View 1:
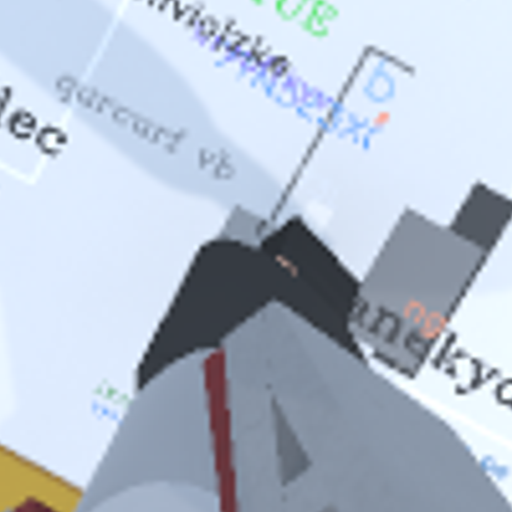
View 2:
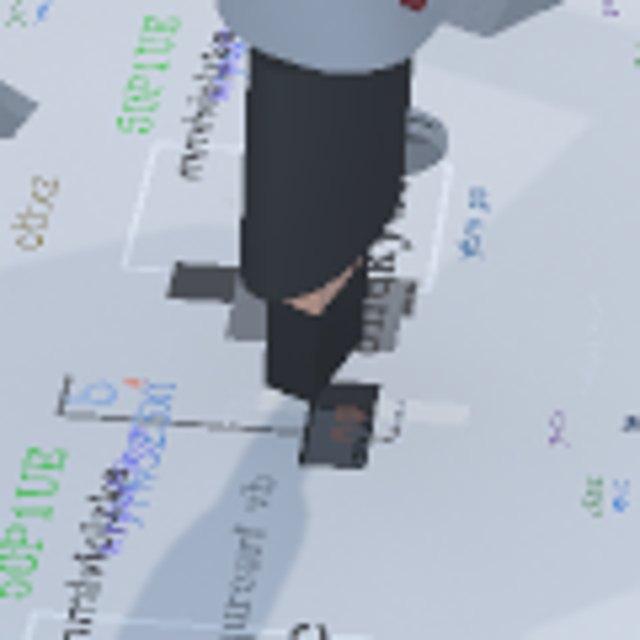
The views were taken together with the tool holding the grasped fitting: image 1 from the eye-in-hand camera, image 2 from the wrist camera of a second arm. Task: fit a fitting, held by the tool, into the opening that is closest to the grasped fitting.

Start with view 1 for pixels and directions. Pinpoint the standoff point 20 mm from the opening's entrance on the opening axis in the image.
(235, 336)
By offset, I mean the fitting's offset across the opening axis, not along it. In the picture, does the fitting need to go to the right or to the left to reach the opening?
It needs to go to the left.
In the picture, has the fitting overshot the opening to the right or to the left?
It has overshot to the right.
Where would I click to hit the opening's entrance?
(268, 252)
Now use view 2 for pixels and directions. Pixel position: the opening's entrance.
(339, 424)
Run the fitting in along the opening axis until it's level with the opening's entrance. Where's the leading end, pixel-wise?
(314, 390)
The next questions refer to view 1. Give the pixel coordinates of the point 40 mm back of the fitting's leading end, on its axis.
(226, 490)
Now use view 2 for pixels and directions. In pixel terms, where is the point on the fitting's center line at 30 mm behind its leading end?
(333, 55)
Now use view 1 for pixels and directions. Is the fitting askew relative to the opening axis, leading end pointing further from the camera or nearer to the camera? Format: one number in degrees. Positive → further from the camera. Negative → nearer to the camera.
-4.0
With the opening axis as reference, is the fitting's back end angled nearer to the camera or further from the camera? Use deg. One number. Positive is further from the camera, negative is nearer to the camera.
4.0
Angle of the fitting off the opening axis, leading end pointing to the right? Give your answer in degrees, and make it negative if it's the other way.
0.8
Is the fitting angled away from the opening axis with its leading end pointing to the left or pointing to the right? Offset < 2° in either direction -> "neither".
neither
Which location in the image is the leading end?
(311, 261)
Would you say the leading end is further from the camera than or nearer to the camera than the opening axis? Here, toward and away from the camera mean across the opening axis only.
Nearer
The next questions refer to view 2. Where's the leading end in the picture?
(313, 363)
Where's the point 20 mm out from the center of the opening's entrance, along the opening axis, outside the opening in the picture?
(334, 224)
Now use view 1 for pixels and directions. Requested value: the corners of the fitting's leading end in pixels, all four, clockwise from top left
(265, 241), (297, 215), (358, 281), (326, 306)
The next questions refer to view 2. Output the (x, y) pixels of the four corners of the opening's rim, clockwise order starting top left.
(314, 379), (380, 384), (365, 470), (297, 465)
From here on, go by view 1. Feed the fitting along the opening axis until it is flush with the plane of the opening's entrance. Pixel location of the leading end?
(315, 250)
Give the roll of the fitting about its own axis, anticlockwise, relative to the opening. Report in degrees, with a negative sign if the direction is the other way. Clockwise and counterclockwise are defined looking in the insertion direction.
-19.7
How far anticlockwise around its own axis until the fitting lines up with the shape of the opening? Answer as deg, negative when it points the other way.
19.7
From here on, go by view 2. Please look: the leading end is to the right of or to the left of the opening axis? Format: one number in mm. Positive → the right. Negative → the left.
-2
